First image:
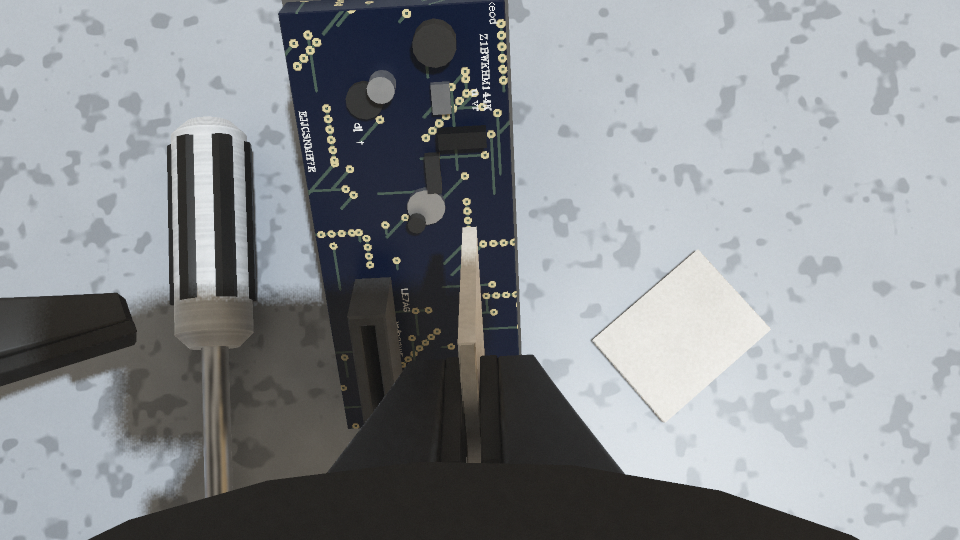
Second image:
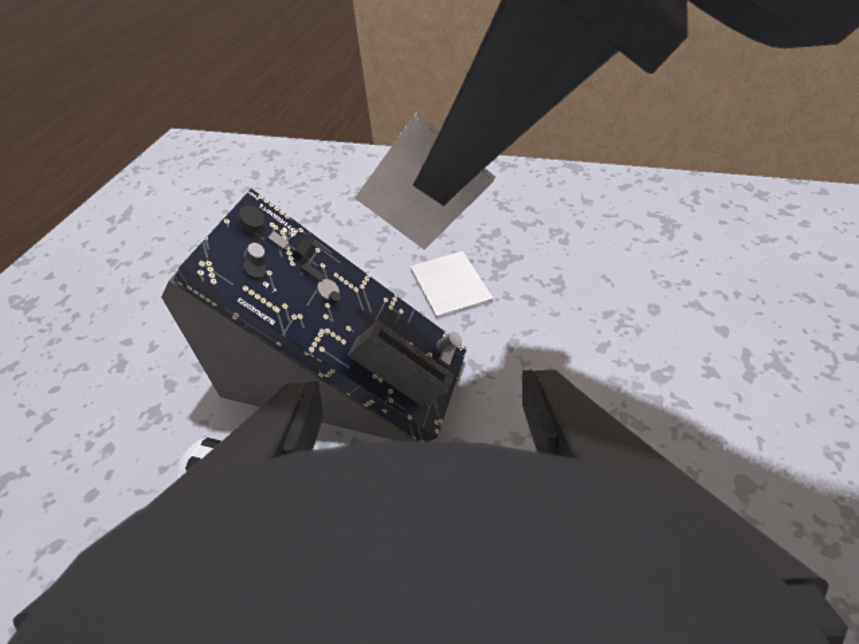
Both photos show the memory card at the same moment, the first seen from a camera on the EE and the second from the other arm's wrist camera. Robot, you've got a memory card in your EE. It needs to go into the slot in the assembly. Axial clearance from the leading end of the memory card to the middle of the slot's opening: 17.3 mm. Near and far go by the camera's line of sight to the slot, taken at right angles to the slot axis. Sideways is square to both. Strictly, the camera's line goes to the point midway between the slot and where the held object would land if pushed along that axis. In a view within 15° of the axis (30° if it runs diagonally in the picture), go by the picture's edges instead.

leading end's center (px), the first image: (474, 295)
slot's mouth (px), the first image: (375, 380)
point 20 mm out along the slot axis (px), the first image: (364, 452)
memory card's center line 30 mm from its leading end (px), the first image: (472, 414)
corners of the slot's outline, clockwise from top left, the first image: (360, 327), (374, 326), (388, 430), (375, 430)
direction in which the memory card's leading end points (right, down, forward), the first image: [0.00, -0.47, 0.88]
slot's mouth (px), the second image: (413, 356)
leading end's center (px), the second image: (390, 222)
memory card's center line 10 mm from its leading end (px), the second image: (409, 201)
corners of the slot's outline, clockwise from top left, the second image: (381, 329), (446, 375), (444, 382), (378, 335)
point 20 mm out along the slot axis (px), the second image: (454, 328)
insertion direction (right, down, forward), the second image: [-0.56, 0.41, 0.72]
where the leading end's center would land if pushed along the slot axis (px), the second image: (361, 253)
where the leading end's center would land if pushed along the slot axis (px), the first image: (473, 243)

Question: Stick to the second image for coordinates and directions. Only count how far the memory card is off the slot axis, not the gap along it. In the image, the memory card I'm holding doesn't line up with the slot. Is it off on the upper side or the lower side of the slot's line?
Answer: upper

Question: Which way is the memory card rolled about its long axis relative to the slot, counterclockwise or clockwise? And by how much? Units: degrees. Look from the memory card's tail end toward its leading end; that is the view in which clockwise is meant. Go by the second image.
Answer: 0 degrees

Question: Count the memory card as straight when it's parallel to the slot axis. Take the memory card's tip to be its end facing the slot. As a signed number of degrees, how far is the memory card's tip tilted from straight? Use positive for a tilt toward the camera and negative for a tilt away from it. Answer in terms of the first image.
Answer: -2°

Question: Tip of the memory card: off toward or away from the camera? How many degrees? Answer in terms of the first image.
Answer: Away, 2°

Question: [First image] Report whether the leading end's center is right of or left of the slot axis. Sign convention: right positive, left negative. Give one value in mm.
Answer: 16

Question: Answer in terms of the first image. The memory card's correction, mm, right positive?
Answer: -16 mm
